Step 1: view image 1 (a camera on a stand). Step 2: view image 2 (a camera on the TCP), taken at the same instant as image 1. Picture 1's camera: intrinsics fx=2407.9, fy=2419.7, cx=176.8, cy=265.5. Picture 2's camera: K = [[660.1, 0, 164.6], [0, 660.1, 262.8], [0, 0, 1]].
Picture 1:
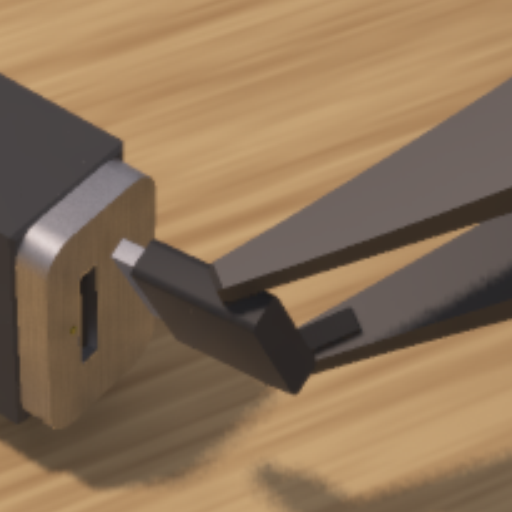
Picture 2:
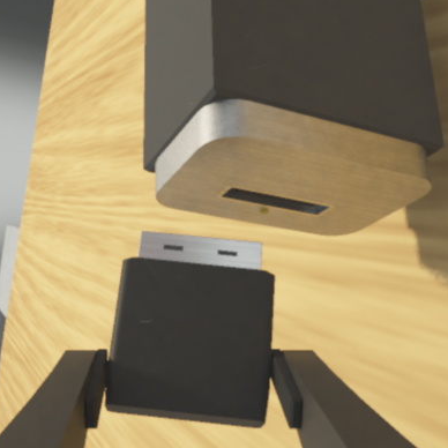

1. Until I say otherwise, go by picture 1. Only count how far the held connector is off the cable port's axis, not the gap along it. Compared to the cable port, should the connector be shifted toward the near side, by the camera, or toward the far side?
Toward the far side, 16.0 mm.

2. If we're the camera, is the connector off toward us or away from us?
toward us

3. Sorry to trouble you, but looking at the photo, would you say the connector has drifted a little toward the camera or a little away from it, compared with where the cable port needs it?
toward

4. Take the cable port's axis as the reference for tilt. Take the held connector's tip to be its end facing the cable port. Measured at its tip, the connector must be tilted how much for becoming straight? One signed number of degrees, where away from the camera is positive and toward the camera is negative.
-5.5°

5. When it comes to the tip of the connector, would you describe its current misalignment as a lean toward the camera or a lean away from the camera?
Away

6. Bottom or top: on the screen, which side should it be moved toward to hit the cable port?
bottom

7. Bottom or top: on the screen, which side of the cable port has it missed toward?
top

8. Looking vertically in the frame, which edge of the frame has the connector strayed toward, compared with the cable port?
The top edge

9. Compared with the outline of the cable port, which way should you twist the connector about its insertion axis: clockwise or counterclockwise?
Twist it clockwise.

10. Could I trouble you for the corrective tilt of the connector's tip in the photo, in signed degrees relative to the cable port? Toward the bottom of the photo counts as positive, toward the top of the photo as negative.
-4.0°
